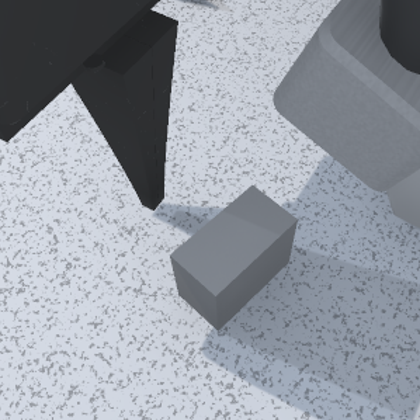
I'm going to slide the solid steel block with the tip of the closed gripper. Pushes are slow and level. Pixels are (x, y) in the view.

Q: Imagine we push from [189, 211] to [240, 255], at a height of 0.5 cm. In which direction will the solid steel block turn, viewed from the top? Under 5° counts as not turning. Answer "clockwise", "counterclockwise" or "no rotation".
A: clockwise
